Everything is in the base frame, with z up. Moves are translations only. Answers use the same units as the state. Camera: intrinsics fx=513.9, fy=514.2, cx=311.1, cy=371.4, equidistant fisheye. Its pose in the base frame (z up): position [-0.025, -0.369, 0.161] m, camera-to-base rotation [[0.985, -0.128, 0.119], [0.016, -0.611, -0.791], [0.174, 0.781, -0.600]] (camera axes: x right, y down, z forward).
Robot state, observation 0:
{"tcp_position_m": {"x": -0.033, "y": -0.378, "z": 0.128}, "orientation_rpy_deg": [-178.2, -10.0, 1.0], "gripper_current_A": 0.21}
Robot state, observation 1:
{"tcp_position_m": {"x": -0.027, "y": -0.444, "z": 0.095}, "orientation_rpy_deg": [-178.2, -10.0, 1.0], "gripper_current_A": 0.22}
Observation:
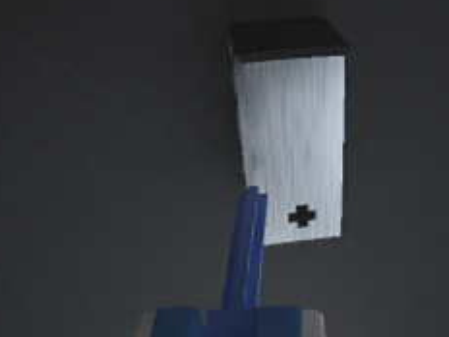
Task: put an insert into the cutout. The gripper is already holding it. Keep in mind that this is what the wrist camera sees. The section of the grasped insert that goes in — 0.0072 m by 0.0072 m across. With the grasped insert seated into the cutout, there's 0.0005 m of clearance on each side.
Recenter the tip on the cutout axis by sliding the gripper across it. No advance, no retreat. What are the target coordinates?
{"x": -0.013, "y": -0.458, "z": 0.095}
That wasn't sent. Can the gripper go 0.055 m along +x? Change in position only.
{"x": 0.055, "y": 0.000, "z": 0.000}
